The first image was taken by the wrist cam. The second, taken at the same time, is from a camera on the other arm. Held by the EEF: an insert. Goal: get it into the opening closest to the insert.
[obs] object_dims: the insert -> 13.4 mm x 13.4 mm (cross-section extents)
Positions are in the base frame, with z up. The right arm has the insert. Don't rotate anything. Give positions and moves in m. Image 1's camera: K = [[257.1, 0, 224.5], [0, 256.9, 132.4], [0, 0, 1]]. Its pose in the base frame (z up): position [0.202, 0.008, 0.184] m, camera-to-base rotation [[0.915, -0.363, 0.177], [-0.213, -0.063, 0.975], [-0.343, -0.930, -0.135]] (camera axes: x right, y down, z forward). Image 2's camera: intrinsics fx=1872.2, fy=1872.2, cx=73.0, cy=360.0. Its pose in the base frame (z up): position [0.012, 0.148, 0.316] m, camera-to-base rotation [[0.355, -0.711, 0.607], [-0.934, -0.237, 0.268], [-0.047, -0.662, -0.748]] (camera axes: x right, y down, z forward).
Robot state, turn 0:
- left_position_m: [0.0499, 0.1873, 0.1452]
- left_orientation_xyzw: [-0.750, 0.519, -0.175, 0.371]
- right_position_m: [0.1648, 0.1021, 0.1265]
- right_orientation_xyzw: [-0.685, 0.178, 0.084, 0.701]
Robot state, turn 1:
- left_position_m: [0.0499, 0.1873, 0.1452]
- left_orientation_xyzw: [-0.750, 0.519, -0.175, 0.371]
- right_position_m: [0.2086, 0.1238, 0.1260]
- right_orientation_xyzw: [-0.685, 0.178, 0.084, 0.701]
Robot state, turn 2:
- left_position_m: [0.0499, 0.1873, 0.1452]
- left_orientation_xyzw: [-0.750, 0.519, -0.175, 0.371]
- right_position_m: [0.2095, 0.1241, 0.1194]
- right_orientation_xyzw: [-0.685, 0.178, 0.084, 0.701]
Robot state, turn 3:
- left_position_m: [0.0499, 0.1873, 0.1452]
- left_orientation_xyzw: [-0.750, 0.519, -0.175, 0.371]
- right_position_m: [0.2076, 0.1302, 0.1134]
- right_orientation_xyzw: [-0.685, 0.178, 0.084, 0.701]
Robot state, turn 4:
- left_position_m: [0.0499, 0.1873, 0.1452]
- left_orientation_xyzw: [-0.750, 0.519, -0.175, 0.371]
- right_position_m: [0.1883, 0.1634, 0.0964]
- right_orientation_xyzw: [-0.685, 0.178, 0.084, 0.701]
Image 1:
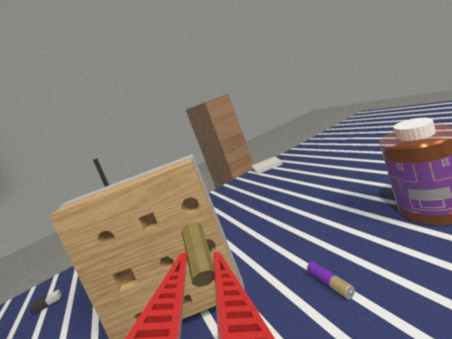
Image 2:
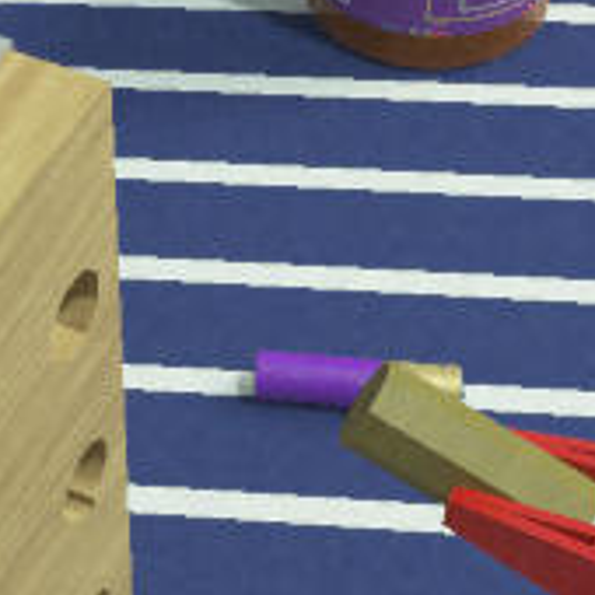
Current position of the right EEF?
[0.1883, 0.1634, 0.0964]
